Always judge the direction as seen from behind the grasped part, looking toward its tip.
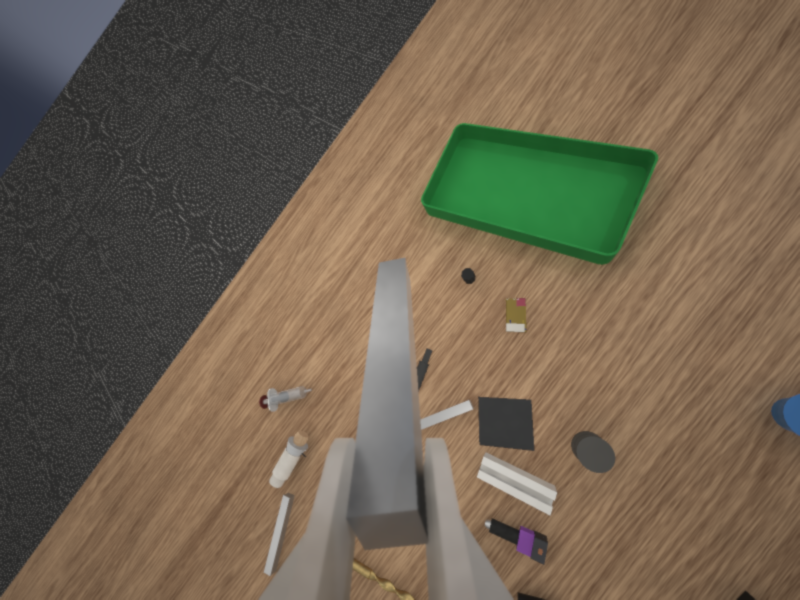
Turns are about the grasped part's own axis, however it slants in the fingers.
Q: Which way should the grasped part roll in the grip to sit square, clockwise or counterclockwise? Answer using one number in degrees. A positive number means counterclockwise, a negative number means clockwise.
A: -12
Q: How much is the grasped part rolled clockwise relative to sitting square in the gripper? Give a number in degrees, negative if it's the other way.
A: -12
